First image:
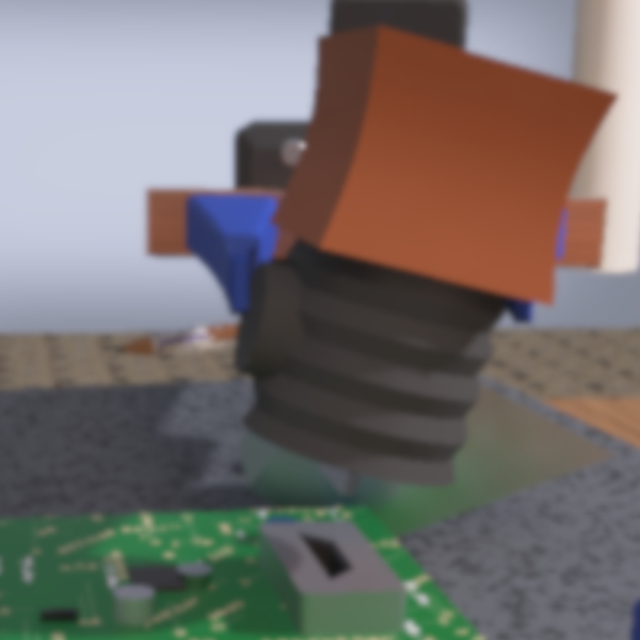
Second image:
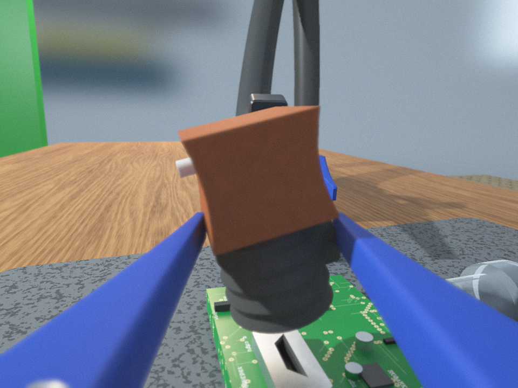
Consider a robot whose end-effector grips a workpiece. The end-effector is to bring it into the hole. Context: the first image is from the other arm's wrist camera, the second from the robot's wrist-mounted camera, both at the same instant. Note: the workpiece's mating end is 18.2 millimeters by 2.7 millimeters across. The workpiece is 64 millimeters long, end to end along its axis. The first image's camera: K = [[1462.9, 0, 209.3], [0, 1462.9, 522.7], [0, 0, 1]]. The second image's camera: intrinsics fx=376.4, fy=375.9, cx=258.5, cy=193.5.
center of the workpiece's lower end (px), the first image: (338, 483)
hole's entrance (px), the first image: (328, 554)
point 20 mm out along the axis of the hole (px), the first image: (333, 432)
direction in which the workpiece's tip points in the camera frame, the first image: [-0.25, 0.94, 0.24]
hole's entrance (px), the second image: (287, 354)
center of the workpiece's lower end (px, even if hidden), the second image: (284, 312)
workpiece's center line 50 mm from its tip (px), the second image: (249, 167)
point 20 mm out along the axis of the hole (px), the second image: (288, 298)
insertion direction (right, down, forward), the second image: [-0.01, 0.98, 0.20]
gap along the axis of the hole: 12.9 mm
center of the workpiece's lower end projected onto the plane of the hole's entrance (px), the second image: (283, 347)
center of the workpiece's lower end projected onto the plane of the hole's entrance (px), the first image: (334, 562)
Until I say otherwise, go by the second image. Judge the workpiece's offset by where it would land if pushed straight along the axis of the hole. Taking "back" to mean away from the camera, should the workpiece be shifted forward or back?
forward
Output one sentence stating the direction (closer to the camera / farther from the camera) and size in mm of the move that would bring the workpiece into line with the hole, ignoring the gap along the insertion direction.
Move it 3.5 mm closer to the camera.
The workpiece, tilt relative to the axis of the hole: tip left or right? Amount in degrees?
right, 12.8°
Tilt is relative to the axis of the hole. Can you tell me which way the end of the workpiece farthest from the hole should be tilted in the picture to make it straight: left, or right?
Right
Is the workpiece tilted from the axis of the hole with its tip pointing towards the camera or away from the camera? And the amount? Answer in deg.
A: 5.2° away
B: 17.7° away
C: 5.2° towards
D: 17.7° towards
A
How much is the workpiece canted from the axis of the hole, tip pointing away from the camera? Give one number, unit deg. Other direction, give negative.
+5.2
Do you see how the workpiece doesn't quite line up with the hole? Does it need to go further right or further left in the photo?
It needs to go further right.
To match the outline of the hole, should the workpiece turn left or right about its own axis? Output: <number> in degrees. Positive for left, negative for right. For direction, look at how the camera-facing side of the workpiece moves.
-1.3
